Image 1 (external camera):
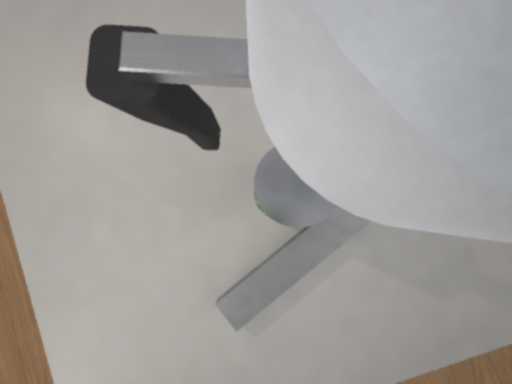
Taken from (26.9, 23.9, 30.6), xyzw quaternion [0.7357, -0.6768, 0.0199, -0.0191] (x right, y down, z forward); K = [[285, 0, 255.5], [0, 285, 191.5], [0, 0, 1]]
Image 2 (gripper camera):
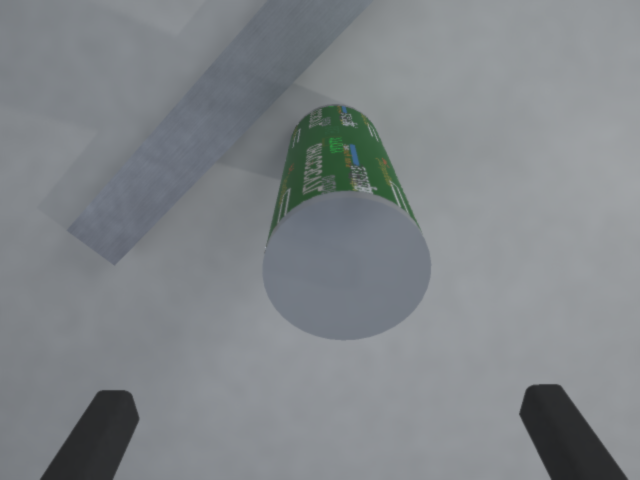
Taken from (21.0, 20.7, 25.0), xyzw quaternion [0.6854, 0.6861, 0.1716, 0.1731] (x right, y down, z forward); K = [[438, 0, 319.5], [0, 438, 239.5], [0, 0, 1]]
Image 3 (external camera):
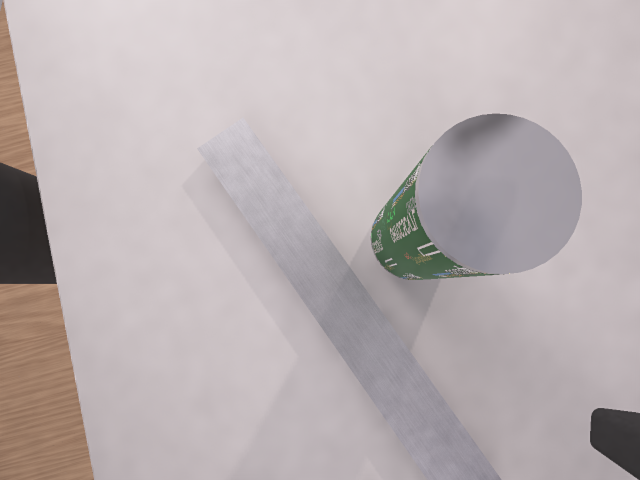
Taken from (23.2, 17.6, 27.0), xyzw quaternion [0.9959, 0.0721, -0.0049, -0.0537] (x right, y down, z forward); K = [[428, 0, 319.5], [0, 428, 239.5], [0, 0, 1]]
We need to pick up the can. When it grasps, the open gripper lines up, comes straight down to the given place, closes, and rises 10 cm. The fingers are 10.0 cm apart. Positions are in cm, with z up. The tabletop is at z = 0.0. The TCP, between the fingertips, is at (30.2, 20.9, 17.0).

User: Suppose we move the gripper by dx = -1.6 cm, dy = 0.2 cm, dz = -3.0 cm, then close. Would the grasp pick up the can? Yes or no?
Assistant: No
